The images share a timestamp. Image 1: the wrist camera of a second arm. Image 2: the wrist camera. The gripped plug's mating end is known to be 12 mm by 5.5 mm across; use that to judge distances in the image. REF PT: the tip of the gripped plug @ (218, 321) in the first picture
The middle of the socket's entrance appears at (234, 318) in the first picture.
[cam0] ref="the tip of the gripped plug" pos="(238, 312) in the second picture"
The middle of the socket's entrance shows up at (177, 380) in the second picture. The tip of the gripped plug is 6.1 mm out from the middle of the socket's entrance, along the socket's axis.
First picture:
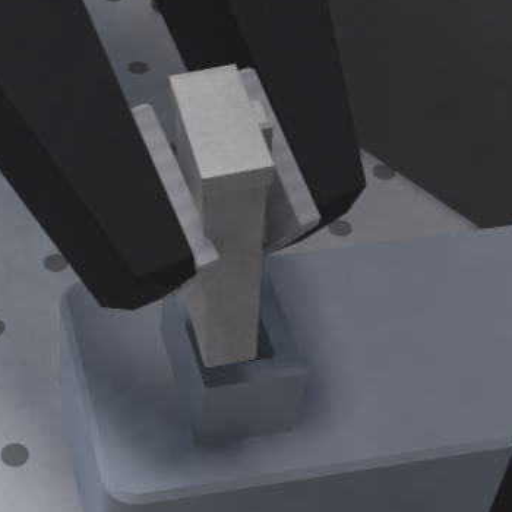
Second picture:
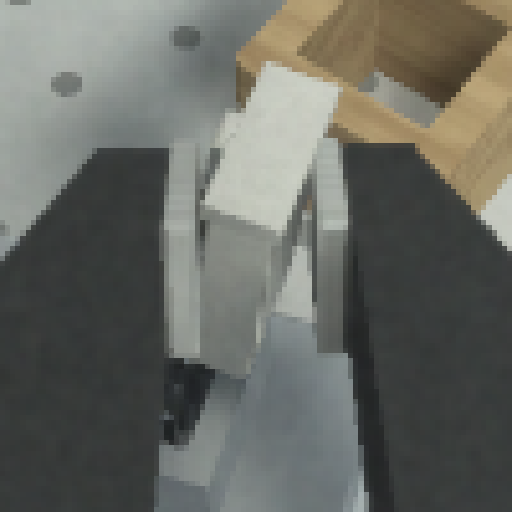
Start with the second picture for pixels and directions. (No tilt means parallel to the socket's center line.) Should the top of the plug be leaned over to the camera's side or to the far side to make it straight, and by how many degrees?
To the far side, 2.3 degrees.

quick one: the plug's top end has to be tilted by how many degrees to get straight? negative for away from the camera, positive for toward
-2.3°

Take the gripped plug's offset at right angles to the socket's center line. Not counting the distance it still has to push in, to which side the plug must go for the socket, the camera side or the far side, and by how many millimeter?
To the camera side, 3 mm.

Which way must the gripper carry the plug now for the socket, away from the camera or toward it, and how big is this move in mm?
Toward the camera, 3 mm.

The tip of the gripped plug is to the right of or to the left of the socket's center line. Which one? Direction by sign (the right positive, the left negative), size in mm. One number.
6

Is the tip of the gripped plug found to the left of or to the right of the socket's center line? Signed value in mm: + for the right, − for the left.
6

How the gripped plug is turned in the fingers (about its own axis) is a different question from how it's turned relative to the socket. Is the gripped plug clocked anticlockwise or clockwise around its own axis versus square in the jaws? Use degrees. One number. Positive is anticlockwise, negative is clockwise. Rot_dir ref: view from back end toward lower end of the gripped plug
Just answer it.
-20.5

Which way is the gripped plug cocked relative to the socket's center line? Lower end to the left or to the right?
Left

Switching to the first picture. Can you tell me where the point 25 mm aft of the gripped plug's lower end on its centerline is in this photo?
(219, 135)

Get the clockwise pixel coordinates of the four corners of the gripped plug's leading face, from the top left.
(180, 284), (230, 275), (257, 360), (204, 370)

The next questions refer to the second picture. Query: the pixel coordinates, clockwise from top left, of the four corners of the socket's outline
(168, 312), (231, 330), (186, 450), (121, 431)

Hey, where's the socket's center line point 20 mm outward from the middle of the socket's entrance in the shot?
(164, 266)

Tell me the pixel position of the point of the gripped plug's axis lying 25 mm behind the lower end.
(271, 157)

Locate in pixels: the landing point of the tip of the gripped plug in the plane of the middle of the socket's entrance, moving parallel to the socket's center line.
(239, 344)

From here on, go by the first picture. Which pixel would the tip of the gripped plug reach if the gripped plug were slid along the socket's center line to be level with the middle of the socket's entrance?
(211, 358)

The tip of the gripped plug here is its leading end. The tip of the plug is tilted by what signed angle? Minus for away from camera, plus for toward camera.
-2.8°

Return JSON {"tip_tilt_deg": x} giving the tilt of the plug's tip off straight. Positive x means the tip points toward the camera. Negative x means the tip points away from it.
{"tip_tilt_deg": -2.8}
